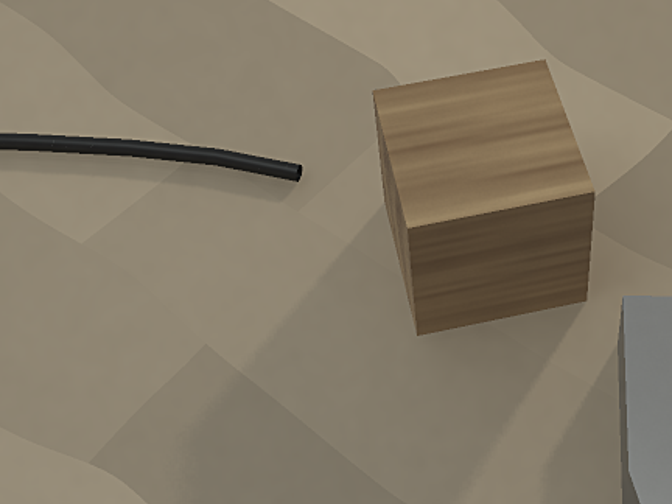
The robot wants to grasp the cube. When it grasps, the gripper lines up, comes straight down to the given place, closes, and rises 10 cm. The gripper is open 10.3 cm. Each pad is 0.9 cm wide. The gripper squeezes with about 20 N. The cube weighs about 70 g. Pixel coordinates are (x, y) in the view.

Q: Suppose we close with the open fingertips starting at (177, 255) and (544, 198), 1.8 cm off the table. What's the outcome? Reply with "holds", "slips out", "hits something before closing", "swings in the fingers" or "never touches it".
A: hits something before closing
